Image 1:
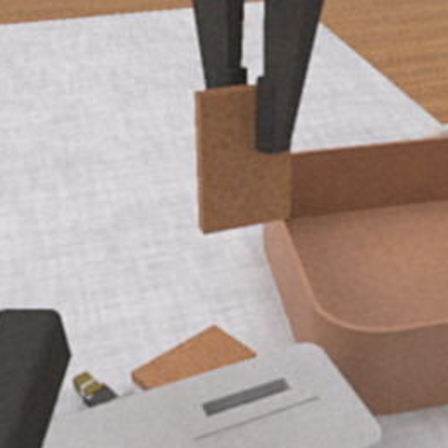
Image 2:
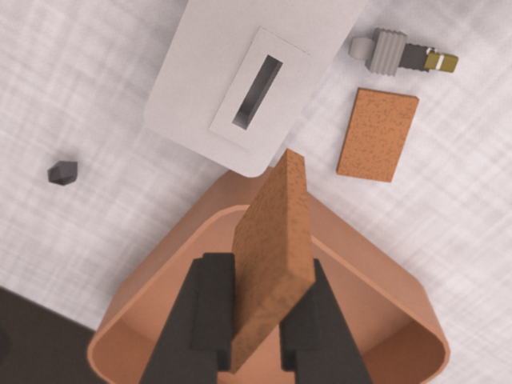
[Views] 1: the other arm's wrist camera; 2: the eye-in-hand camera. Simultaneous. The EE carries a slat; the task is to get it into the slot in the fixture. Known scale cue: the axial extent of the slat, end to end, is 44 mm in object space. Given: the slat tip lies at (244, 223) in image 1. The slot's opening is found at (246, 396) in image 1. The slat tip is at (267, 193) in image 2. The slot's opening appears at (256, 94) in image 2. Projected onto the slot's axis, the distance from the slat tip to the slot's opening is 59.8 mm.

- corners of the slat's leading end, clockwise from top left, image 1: (198, 228), (283, 211), (289, 218), (203, 235)
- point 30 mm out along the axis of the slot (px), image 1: (243, 323)
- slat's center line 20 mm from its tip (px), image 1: (244, 164)
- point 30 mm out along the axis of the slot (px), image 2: (251, 120)
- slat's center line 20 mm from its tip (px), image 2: (264, 241)
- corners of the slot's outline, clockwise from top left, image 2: (267, 54), (283, 63), (246, 130), (231, 122)
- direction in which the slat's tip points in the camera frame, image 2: [0.06, -0.52, 0.85]
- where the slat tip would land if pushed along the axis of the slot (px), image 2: (271, 118)
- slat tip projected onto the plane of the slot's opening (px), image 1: (251, 373)
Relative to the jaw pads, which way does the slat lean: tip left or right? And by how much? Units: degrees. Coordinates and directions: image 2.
3° right
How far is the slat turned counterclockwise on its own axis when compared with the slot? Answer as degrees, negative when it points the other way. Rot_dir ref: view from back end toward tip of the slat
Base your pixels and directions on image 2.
-1
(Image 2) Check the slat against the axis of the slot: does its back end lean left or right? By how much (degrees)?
0°
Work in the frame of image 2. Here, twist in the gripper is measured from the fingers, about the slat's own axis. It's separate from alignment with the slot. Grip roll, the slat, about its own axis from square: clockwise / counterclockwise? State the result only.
clockwise
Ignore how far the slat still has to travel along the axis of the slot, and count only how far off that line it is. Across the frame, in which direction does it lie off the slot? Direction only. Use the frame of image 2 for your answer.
right
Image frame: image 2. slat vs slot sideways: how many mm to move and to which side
6.7 mm, left
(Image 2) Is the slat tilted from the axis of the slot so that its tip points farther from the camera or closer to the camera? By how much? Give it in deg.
2° closer
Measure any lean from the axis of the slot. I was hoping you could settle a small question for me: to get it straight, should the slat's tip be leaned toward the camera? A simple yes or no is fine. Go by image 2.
No
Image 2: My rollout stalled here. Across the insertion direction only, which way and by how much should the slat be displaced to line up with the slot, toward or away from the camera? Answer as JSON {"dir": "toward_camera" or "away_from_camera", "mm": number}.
{"dir": "toward_camera", "mm": 8.8}
